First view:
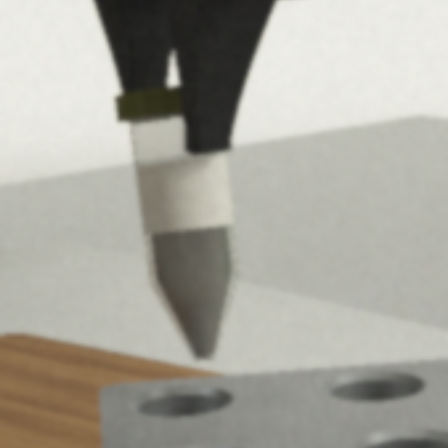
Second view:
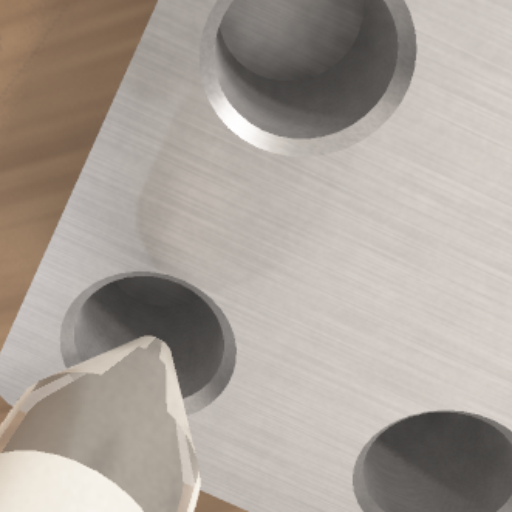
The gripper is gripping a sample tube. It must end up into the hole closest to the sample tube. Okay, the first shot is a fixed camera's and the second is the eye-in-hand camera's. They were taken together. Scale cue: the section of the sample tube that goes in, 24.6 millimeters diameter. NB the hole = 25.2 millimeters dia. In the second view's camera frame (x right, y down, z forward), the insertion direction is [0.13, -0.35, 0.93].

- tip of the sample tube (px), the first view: [205, 358]
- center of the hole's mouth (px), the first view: [180, 400]
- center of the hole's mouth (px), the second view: [146, 349]
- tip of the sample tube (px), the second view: [151, 354]
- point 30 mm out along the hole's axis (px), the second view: [121, 493]
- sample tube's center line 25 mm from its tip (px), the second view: [92, 476]
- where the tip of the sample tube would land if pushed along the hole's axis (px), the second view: [158, 311]
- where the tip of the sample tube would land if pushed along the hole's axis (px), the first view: [207, 397]
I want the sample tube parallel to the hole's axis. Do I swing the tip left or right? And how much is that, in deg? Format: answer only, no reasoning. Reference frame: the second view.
left, 10 deg
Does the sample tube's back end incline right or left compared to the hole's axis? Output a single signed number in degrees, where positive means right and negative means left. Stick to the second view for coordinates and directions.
-10
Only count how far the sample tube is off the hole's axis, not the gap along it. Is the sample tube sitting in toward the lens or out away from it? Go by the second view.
in
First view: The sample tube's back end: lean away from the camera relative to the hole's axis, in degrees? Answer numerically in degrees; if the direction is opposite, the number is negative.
10
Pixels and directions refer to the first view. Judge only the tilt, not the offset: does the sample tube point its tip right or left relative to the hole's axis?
right
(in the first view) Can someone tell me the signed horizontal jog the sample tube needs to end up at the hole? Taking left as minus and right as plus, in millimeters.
-7.4 mm
